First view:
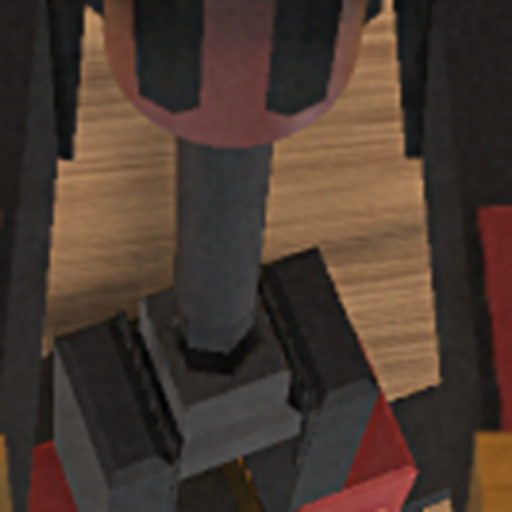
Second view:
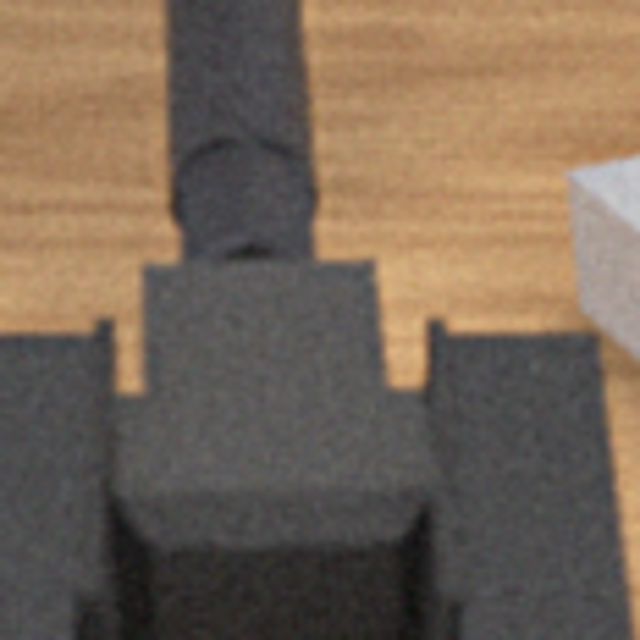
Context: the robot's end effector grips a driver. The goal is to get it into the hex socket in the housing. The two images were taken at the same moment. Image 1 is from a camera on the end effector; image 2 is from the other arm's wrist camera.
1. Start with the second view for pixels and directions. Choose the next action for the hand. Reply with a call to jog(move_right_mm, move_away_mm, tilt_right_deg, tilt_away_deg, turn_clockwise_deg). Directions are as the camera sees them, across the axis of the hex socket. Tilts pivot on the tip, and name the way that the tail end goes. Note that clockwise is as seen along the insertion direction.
jog(0.3, 0.1, 0, 0, 0)
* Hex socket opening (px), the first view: (215, 334)
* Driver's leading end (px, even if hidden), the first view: (213, 318)
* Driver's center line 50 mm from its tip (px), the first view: (225, 141)
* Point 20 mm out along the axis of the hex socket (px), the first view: (218, 273)
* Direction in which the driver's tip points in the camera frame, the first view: [-0.04, 0.51, 0.86]
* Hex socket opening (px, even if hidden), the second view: (258, 361)
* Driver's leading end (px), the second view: (249, 298)
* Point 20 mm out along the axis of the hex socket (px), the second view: (246, 163)
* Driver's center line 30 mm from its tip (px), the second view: (234, 25)
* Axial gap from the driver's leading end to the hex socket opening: 0.0059 m
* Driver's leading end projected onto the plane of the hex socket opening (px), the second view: (252, 360)
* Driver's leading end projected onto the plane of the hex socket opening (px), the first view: (212, 335)
